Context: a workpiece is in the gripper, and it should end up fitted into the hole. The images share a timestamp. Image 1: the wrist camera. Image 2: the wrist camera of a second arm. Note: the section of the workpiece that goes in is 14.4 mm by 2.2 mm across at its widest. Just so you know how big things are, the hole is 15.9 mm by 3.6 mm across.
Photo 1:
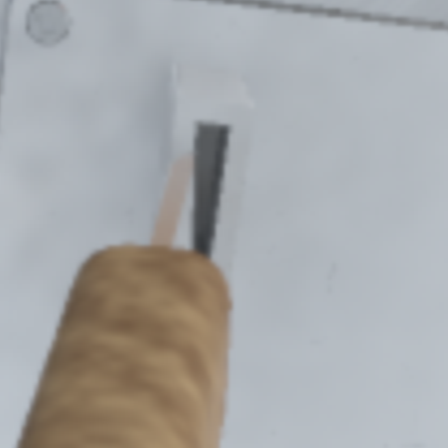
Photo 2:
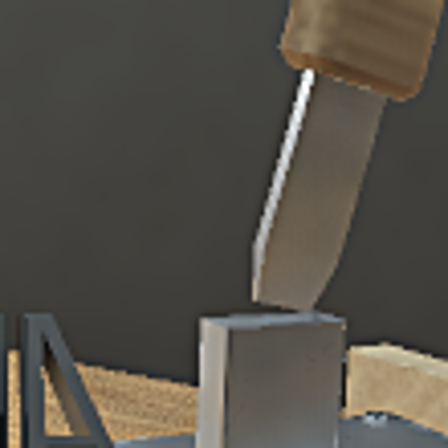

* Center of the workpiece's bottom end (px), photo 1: [188, 199]
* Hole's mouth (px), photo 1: [203, 196]
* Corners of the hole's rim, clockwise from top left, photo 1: [197, 121], [230, 125], [209, 270], [176, 266]
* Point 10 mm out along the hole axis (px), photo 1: [206, 213]
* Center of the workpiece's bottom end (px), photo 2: [281, 306]
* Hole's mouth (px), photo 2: [274, 319]
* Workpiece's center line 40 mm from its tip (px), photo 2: [357, 43]
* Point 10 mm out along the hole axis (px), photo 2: [277, 252]
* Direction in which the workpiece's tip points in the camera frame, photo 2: [-0.26, 0.95, 0.16]
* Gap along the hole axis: 2 mm
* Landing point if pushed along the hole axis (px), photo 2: [280, 321]
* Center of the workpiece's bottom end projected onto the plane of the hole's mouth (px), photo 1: [187, 195]
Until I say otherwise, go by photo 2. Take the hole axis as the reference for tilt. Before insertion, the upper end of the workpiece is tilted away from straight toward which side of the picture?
Right
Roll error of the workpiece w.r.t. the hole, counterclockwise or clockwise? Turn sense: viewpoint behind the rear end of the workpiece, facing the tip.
Counterclockwise
